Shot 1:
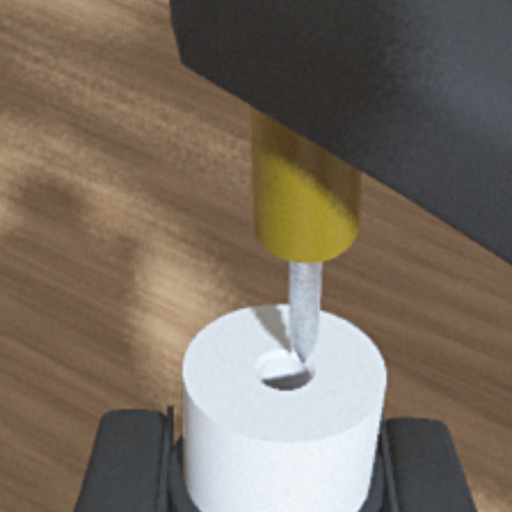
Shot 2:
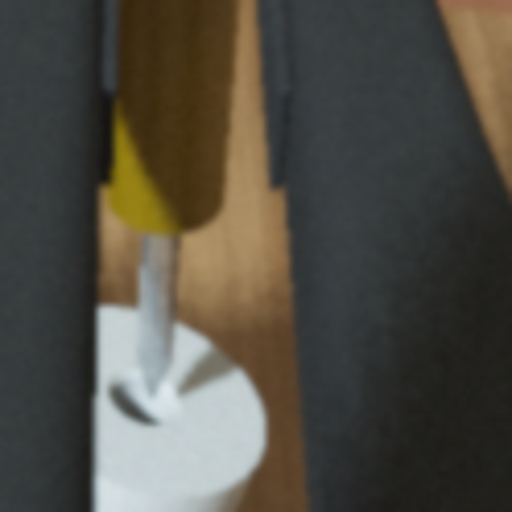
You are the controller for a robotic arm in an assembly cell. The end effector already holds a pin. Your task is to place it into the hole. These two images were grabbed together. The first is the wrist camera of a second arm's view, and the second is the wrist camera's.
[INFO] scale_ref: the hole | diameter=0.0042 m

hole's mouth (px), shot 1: (284,369)
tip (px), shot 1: (303,362)
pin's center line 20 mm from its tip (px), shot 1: (306,200)
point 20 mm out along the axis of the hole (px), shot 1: (300,160)
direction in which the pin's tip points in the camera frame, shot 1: [0.03, 0.48, 0.88]
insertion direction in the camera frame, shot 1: [-0.03, 0.70, 0.72]
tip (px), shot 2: (152,397)
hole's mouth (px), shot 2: (143,397)
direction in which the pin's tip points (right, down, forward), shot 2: [-0.03, 0.84, 0.55]
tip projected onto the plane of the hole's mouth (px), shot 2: (145,415)
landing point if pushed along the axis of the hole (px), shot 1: (302,377)
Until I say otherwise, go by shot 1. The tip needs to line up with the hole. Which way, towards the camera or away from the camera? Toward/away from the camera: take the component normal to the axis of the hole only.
away
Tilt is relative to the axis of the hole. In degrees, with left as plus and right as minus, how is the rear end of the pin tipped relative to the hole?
+2°
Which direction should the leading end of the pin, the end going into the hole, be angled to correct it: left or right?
left
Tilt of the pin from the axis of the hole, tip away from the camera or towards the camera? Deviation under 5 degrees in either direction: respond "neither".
away
